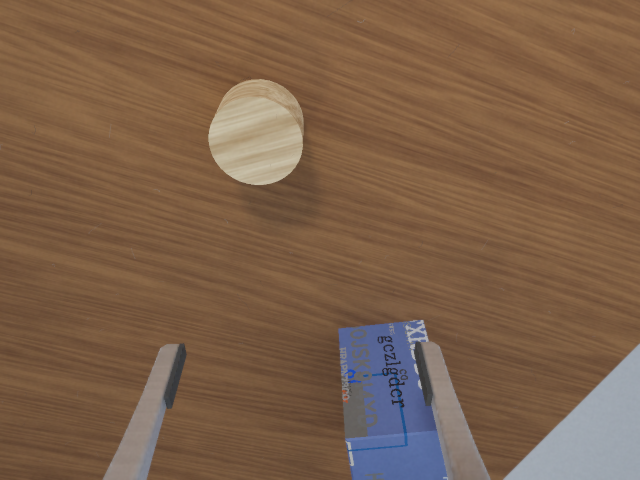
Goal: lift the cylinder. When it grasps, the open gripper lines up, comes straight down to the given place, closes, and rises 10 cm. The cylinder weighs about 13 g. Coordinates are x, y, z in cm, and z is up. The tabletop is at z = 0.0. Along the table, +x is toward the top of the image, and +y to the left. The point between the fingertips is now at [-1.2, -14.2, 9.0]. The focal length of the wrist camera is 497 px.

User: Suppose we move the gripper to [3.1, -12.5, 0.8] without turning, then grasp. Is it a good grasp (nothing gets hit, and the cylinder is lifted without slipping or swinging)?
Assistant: Yes

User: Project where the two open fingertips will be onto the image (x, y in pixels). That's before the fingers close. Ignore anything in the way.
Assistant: [168, 120] and [348, 119]

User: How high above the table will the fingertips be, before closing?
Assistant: 0.8 cm
